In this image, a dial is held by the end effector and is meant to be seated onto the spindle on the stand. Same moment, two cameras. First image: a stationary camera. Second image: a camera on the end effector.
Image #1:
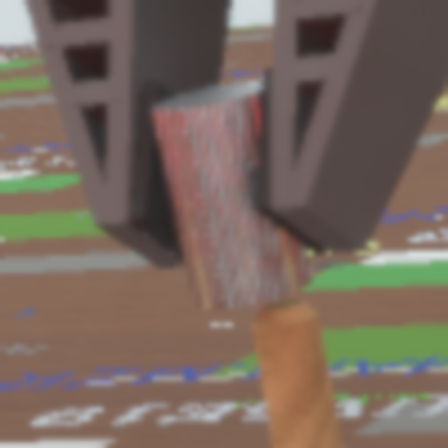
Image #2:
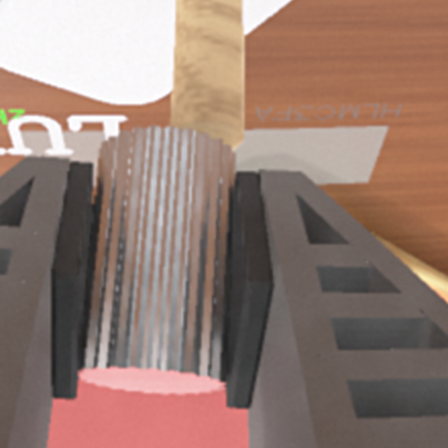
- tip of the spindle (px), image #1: (282, 304)
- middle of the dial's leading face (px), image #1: (253, 292)
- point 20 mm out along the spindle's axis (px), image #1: (252, 137)
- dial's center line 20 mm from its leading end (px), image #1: (217, 127)
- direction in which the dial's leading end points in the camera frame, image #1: [0.21, 0.97, 0.10]
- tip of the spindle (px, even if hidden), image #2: (206, 151)
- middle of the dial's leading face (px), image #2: (167, 155)
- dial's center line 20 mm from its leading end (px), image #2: (153, 343)
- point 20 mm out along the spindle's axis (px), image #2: (201, 334)
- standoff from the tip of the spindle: 1.4 mm
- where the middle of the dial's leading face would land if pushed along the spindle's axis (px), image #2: (168, 143)
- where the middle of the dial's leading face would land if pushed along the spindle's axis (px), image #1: (255, 303)

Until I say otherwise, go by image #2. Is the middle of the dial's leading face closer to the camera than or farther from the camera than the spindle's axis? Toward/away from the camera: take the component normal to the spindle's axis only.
closer

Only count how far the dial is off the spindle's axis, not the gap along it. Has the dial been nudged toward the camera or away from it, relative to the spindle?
Toward it

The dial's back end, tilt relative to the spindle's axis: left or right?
left

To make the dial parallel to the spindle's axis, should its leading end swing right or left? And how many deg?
left, 2°

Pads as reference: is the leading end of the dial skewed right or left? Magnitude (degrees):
right, 1°

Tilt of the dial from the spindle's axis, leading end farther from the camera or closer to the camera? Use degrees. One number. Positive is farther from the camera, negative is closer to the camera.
-1

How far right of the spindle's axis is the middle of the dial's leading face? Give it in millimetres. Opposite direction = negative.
-4.1
